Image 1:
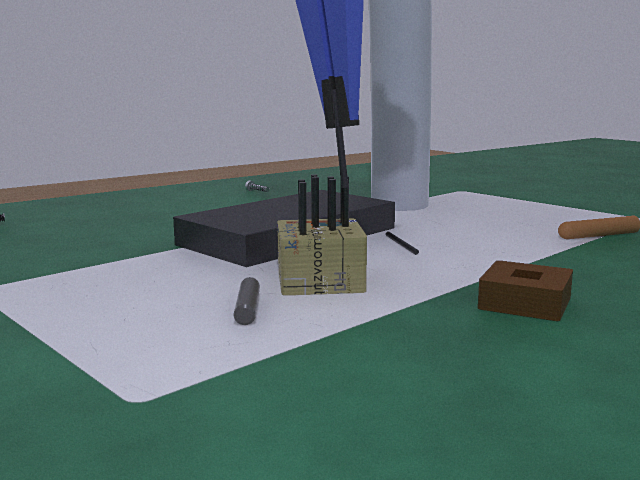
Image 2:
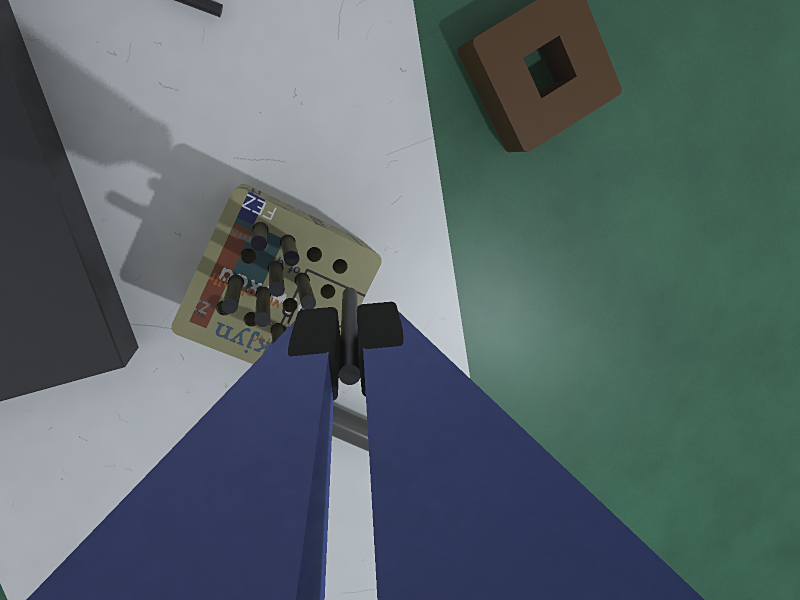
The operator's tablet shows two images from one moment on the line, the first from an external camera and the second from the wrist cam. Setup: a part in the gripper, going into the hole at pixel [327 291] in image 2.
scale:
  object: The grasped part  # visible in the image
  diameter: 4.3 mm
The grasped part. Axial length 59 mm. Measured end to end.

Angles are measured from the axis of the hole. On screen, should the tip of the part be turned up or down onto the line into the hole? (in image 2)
down
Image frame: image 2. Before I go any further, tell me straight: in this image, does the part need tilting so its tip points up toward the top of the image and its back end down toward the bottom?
No
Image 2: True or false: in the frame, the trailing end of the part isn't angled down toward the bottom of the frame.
False
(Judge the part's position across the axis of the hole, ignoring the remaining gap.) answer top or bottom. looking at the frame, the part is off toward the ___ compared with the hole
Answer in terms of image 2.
top
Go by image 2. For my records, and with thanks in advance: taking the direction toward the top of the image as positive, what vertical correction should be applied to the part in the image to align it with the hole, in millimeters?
-5.4 mm
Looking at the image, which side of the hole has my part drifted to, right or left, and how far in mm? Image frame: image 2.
Right, 3.8 mm
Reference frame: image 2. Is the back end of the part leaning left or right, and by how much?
Left, 7.8°
